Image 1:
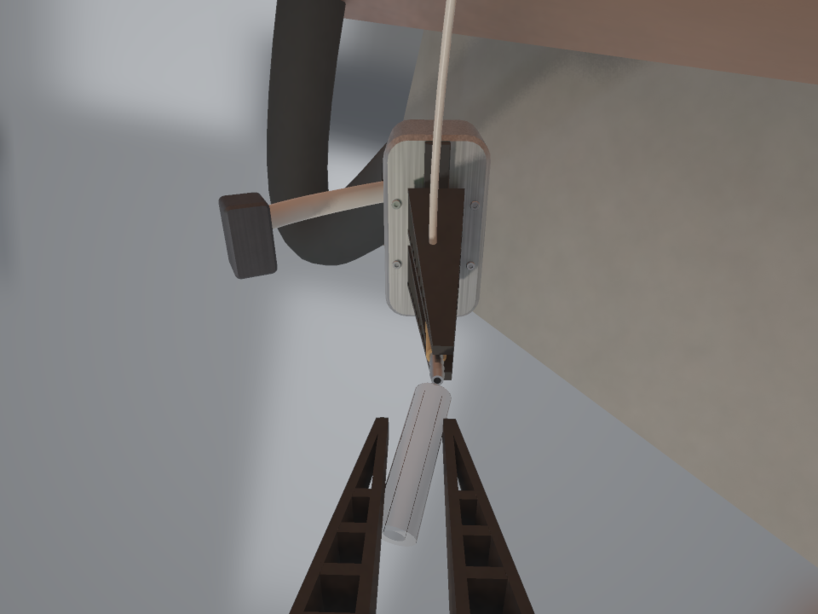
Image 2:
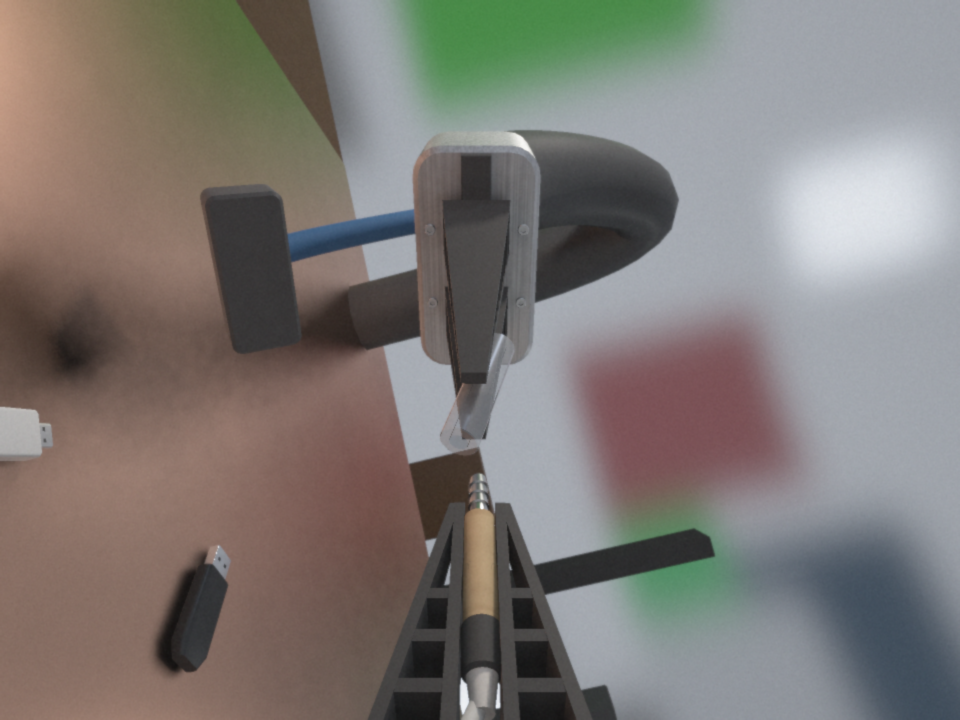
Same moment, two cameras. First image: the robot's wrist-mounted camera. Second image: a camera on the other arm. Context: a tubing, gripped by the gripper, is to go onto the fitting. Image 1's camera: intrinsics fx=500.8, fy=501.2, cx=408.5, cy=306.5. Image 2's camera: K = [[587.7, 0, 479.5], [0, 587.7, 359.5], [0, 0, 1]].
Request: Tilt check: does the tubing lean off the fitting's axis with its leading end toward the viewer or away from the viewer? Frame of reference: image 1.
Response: Toward

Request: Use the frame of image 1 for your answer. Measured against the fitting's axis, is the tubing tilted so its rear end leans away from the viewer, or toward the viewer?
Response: Away

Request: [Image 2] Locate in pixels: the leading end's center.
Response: (458, 442)

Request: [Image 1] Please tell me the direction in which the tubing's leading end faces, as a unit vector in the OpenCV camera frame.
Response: [0.25, -0.68, 0.68]

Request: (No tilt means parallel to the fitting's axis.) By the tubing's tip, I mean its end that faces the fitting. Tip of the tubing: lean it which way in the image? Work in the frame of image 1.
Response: Left

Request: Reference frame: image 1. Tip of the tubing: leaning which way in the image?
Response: Right

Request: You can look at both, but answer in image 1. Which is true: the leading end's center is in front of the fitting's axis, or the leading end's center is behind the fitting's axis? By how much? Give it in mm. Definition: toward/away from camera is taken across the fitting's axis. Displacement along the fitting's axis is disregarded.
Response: In front, 5.0 mm

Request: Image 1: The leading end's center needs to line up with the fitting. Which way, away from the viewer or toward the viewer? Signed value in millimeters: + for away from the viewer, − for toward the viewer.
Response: 5.0

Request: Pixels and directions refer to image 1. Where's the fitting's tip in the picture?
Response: (437, 380)

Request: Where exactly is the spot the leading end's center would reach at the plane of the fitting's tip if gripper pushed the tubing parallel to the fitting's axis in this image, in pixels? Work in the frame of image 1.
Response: (432, 367)

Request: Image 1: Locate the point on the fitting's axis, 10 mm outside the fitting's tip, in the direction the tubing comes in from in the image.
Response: (438, 400)

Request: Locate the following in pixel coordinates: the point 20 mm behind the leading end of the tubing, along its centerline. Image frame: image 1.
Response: (415, 457)

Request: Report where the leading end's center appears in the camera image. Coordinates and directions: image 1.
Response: (433, 393)

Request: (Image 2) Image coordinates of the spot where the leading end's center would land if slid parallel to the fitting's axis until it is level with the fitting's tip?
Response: (457, 474)

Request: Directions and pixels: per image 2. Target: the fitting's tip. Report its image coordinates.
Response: (478, 479)

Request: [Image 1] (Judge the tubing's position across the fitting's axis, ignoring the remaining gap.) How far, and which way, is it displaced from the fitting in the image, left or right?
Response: 1.4 mm left

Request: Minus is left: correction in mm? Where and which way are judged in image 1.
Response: 1.4 mm

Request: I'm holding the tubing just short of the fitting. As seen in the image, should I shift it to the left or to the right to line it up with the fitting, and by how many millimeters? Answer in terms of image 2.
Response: To the right, 4.9 mm
